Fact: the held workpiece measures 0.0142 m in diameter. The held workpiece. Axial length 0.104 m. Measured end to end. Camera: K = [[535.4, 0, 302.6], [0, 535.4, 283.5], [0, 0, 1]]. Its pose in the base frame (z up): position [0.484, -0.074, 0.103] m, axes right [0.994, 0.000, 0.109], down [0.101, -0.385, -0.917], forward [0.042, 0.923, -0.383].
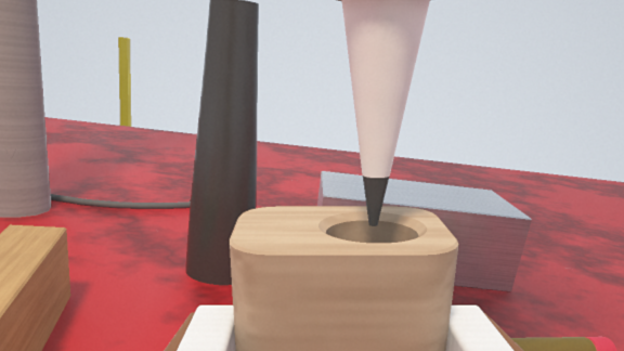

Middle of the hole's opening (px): (372, 226)
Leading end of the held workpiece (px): (373, 225)
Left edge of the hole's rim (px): (326, 224)
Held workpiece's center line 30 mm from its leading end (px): (384, 18)
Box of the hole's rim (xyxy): [326, 213, 419, 240]
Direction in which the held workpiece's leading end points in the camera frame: [0.00, 0.92, 0.39]
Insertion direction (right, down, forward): [0.00, 0.92, 0.39]
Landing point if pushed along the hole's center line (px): (373, 225)
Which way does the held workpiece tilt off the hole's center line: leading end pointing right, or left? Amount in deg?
0°
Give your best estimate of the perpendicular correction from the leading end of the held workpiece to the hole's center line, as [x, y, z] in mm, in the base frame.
[-0.2, -0.1, 0.0]
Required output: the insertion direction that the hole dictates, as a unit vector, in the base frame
[0.11, 0.01, -0.99]
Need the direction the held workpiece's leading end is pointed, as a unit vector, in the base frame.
[0.11, 0.01, -0.99]
